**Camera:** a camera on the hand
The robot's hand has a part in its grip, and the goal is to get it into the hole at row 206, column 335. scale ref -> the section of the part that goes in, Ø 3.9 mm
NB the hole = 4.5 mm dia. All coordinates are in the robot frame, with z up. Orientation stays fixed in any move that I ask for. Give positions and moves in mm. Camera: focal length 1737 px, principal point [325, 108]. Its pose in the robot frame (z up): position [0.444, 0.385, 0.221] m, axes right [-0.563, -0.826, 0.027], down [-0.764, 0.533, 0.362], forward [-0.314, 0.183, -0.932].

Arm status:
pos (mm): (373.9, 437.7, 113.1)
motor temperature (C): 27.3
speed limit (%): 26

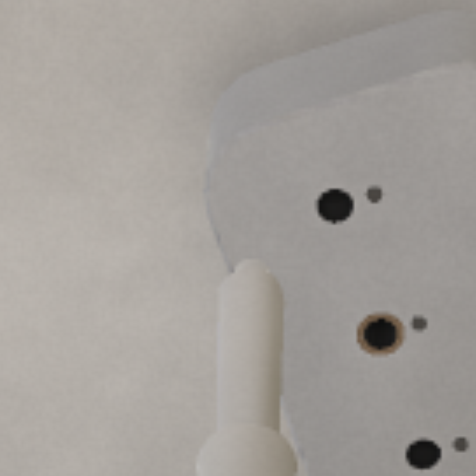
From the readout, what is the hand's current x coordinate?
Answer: 373.9 mm
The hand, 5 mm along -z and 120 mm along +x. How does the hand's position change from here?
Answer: (120.0, 0.0, -5.0)
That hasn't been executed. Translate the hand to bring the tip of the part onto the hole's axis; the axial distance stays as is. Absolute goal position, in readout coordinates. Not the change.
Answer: (365.3, 431.4, 113.1)
